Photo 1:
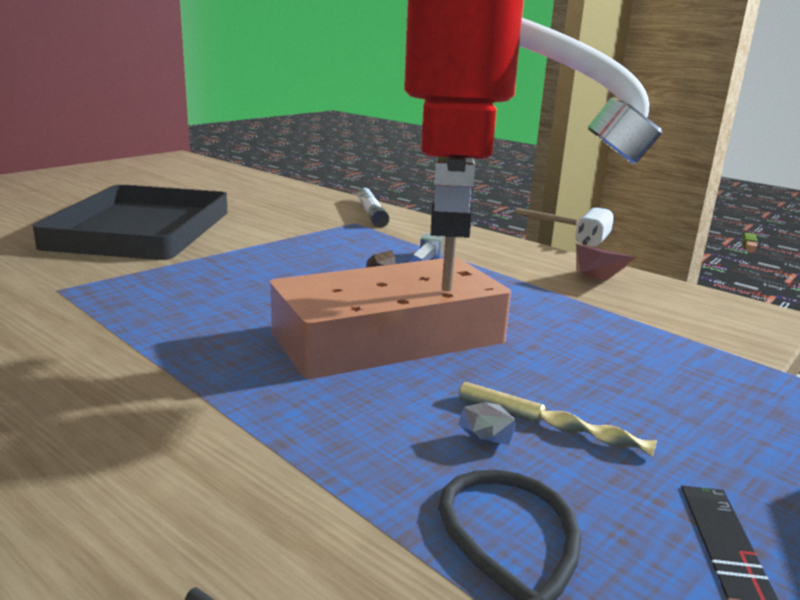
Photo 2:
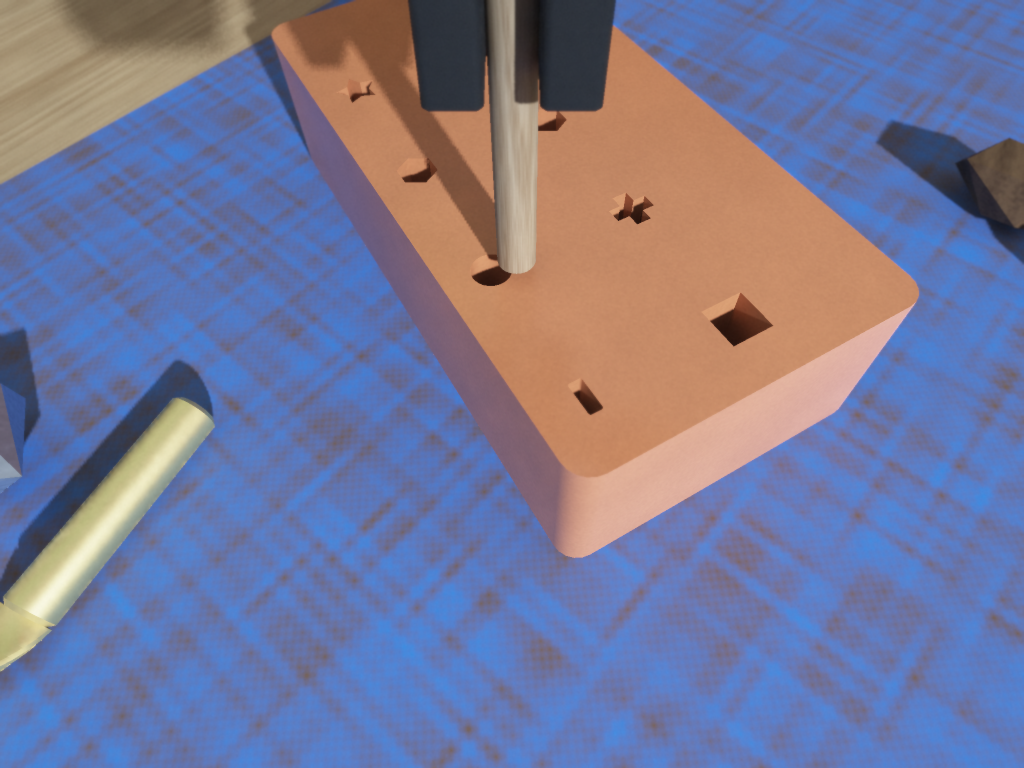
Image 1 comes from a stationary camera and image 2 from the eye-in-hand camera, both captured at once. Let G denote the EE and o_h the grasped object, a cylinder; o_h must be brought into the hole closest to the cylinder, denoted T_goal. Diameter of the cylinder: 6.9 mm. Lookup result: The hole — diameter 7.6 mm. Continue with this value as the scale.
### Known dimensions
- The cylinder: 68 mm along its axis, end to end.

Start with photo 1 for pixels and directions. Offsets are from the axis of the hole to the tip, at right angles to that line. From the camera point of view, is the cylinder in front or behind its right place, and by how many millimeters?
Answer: Behind, 5 mm
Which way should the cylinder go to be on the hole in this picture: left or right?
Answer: right
